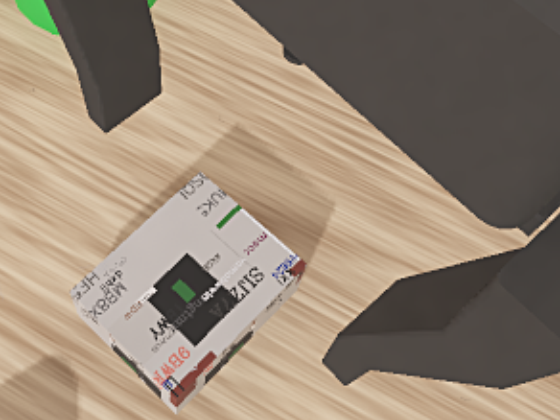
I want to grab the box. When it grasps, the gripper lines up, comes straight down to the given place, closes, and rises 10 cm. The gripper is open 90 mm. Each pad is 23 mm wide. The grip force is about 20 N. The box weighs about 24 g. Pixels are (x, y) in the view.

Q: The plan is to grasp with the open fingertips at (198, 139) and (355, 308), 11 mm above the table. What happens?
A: A finger catches its edge, and pushes it aside.
